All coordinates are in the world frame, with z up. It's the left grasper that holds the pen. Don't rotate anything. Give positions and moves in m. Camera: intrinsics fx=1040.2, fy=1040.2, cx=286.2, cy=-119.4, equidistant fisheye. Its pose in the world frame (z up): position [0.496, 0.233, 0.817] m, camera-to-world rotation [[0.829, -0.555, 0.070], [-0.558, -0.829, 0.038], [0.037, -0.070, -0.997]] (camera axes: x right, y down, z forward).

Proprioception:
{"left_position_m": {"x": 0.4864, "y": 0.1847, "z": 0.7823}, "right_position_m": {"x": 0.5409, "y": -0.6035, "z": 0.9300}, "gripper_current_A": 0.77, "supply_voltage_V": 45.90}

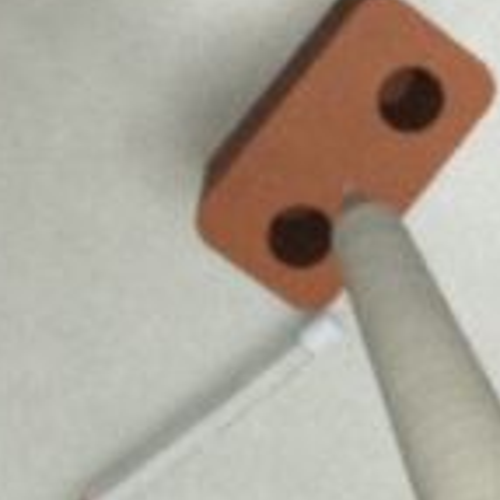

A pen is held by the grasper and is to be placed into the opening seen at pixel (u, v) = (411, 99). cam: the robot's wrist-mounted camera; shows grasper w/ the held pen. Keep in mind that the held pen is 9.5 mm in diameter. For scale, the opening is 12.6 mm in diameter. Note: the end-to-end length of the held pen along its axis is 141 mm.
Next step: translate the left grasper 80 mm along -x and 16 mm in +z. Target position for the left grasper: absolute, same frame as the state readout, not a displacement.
{"x": 0.4064, "y": 0.1847, "z": 0.7983}
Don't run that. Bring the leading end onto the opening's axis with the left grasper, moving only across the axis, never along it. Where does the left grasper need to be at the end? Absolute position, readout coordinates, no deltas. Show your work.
Now at {"x": 0.4864, "y": 0.1847, "z": 0.7823}
Move by {"x": 0.0167, "y": -0.0032, "z": 0.0000}
x: 0.4864 + 0.0167 = 0.5031
y: 0.1847 - 0.0032 = 0.1815
z: 0.7823 + 0.0000 = 0.7823
Answer: {"x": 0.5031, "y": 0.1815, "z": 0.7823}
